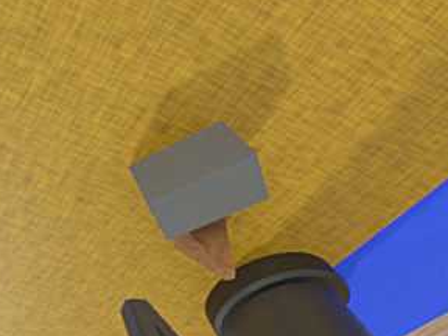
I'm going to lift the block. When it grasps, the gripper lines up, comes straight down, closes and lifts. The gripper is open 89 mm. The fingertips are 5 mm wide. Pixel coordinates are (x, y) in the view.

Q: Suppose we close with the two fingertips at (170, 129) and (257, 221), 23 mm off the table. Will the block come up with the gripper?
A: Yes
